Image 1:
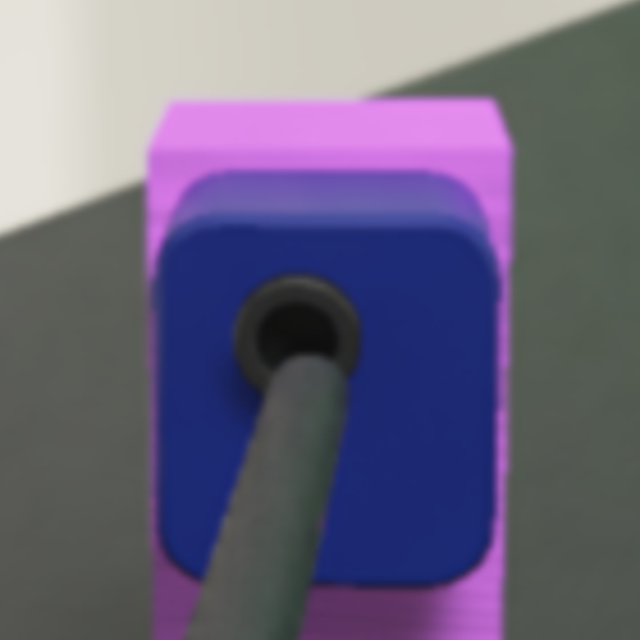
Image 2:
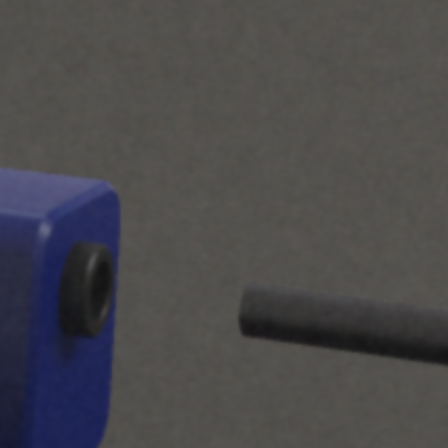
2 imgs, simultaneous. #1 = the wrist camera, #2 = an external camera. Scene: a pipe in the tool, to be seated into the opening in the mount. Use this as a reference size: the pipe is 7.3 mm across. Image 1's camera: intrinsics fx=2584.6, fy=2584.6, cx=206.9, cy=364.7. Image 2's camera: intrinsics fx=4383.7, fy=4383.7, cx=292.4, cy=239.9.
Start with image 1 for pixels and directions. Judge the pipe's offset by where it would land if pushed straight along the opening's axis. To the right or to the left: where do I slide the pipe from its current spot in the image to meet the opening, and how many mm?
To the left, 1 mm

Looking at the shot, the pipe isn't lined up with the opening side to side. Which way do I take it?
Left

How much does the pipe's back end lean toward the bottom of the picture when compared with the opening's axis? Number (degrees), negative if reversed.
0

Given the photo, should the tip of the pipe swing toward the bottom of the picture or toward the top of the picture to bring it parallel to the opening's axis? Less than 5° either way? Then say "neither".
neither

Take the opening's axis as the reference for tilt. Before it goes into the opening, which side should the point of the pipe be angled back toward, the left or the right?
It should be angled back toward the left.

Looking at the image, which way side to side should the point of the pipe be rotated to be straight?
Left
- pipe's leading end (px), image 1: (309, 395)
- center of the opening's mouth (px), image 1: (296, 343)
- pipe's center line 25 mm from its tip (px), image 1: (287, 473)
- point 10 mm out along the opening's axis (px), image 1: (294, 368)
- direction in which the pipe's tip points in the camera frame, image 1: [0.11, -0.24, 0.97]
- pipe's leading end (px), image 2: (248, 308)
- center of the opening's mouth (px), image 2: (100, 291)
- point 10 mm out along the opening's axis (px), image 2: (173, 301)
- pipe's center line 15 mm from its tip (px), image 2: (357, 324)
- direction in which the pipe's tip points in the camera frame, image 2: [-0.94, -0.13, 0.31]
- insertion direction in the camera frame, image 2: [-0.96, -0.12, 0.26]
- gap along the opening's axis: 20 mm
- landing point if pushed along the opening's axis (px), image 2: (103, 290)
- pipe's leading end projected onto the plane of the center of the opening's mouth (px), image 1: (311, 343)
